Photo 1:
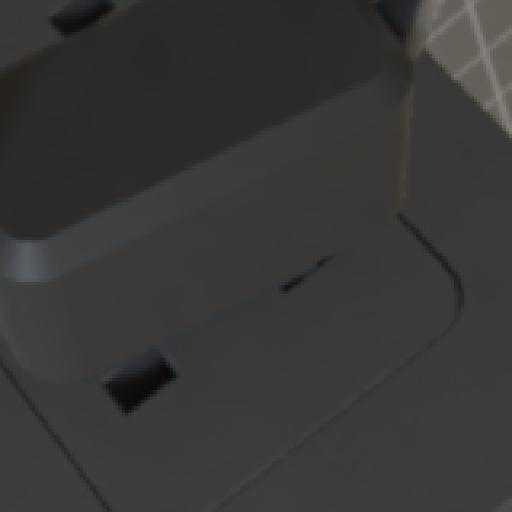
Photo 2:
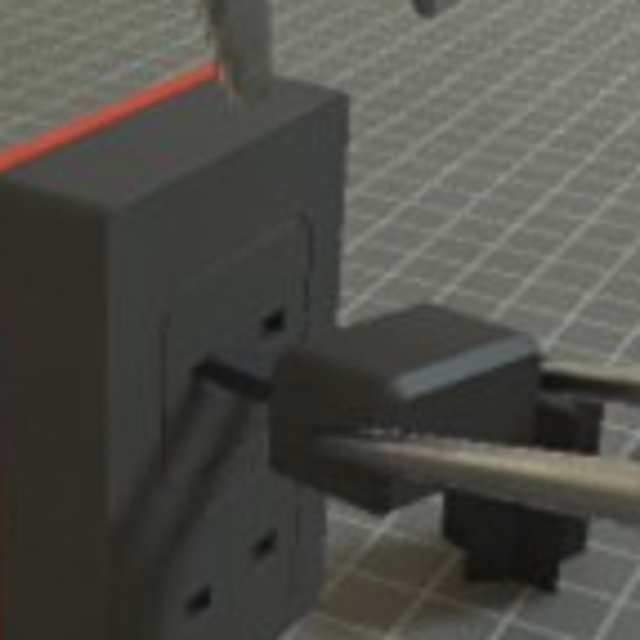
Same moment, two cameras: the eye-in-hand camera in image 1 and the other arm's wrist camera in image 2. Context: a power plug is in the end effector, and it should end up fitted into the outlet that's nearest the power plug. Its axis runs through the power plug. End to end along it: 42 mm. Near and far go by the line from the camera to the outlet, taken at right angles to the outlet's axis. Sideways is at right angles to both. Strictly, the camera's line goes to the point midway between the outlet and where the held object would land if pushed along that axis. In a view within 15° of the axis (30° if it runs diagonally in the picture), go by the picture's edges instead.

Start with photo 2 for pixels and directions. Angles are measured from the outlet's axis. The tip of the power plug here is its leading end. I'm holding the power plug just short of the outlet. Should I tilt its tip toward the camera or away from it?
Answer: Toward the camera.
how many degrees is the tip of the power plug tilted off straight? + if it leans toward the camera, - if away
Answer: -11°
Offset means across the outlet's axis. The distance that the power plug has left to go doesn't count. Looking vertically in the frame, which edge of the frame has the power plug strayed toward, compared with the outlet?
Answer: The top edge
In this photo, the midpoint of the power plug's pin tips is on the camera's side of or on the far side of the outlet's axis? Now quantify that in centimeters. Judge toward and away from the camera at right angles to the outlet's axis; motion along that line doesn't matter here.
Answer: 0.19 cm to the far side
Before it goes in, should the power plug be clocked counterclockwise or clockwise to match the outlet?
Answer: counterclockwise
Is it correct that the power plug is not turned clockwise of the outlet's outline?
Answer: No
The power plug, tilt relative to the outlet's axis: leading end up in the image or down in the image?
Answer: Up
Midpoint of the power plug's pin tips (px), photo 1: (194, 314)
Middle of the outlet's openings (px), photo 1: (218, 316)
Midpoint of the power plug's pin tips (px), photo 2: (266, 352)
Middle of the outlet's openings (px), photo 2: (239, 350)
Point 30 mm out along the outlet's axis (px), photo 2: (398, 399)
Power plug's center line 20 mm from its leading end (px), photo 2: (359, 386)
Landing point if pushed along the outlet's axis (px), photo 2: (246, 345)
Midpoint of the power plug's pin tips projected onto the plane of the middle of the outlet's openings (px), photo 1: (202, 329)
